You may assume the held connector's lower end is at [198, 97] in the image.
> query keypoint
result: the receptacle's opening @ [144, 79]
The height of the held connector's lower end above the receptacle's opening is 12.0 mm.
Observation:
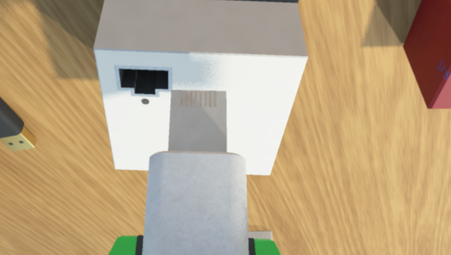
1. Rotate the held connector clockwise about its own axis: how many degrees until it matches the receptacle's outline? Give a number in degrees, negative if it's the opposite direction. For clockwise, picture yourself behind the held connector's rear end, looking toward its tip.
+2

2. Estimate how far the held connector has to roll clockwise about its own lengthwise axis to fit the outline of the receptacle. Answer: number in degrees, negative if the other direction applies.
+2

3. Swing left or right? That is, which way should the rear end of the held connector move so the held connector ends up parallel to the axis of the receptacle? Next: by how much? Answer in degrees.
Left, 1 degree

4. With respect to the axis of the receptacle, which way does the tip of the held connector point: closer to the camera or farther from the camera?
Closer

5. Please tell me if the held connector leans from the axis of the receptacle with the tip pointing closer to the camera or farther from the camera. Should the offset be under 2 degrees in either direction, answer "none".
Closer

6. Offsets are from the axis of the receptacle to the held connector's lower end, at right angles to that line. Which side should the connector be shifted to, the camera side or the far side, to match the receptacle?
The far side, 9 mm.

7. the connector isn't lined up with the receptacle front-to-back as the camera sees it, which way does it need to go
back, away from the camera

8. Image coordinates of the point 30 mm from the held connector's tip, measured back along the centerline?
[195, 240]

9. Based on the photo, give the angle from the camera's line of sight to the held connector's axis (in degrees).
62 degrees

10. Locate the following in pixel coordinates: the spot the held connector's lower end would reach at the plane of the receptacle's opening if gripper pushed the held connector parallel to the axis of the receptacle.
[199, 57]

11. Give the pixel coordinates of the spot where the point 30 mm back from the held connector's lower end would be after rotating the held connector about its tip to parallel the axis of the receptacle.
[196, 229]
